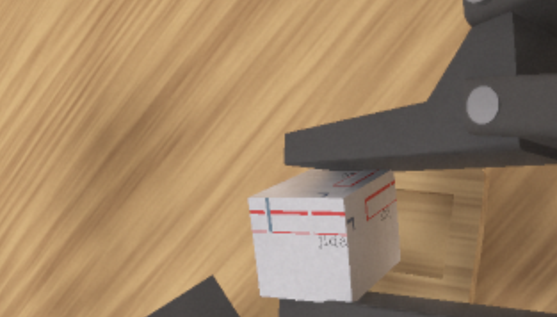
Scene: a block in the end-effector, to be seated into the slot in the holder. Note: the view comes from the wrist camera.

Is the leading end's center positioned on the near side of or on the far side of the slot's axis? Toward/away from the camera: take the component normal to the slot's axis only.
far side
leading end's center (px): (355, 213)
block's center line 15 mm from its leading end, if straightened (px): (321, 202)

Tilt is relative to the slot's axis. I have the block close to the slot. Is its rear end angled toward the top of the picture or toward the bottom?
Bottom

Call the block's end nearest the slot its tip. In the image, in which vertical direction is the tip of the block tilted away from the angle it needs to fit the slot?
Up

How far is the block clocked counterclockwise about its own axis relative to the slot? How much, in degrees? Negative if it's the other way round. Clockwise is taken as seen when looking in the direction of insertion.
5.2
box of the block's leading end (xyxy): [310, 168, 400, 259]
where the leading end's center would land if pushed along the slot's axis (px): (399, 228)
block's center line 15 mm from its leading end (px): (317, 238)

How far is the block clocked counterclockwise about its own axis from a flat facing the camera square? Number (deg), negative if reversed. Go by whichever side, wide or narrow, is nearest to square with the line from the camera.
-31.0
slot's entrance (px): (408, 231)
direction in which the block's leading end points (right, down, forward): [0.64, -0.28, 0.71]
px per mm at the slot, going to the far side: 4.5
